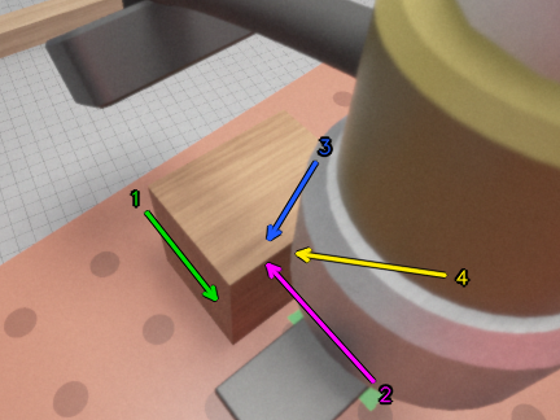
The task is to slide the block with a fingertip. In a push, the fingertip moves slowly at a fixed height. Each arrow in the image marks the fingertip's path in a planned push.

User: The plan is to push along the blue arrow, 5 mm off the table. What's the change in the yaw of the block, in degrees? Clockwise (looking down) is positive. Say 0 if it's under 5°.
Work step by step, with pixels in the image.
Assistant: The push goes from [315, 162] to [269, 238].
In the image, it goes mostly down.
The center of mass is at [258, 227]. Projected to the push's height, it's at [257, 254].
The push's line passes through the center of mass.
Pushing down, through the center of mass, slides it with almost no turn.
Answer: 0
